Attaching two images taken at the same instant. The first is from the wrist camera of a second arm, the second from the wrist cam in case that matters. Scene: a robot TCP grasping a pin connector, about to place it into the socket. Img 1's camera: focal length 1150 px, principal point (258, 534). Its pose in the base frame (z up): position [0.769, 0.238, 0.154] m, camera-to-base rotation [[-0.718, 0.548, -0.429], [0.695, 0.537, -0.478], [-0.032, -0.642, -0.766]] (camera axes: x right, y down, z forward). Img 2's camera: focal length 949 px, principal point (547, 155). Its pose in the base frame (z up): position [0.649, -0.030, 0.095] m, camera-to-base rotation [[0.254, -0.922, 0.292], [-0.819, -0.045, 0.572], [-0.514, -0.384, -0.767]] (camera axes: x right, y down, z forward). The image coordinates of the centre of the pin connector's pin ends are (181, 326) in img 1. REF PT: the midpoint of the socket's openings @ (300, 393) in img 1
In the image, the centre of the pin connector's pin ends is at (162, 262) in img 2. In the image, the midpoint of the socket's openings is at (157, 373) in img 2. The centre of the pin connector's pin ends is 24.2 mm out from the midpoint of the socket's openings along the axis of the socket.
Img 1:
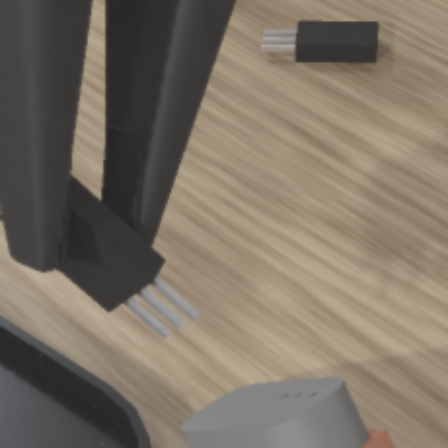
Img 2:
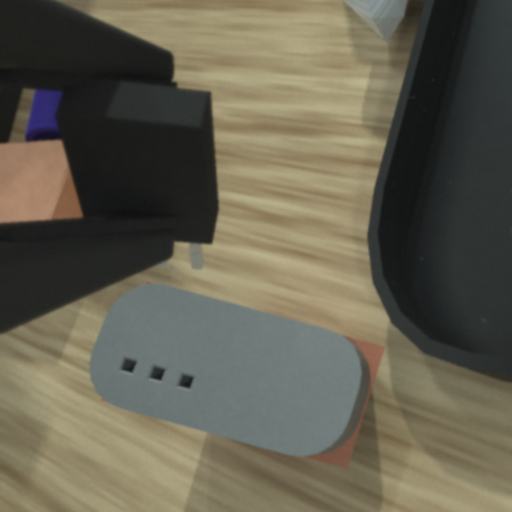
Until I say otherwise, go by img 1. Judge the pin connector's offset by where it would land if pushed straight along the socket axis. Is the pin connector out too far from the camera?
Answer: No
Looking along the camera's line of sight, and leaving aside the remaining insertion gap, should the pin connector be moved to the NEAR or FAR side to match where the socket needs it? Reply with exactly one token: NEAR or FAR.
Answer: FAR
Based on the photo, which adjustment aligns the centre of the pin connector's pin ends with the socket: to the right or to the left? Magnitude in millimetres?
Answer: 15.4 mm right
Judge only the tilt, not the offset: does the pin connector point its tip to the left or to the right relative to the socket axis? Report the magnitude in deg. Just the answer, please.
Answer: 21° right
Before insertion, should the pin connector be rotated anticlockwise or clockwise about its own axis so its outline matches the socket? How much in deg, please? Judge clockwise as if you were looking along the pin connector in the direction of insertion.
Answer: 14° clockwise
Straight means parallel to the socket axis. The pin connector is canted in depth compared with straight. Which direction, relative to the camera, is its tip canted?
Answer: Away from the camera
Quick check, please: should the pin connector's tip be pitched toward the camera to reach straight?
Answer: Yes
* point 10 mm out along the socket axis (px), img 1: (279, 350)
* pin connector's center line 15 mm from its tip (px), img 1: (122, 274)
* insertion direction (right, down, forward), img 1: [0.43, 0.83, 0.35]
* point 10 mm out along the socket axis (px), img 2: (135, 369)
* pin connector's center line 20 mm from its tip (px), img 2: (149, 188)
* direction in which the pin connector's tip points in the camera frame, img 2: [-0.23, 0.58, 0.78]
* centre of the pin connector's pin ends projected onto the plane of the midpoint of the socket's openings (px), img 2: (208, 287)
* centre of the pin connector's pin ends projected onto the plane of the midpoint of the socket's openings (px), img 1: (235, 433)
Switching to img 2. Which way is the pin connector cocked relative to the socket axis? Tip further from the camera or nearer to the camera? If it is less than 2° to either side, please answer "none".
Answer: further
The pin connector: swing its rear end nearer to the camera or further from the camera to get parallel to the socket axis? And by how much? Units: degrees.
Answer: 4° further
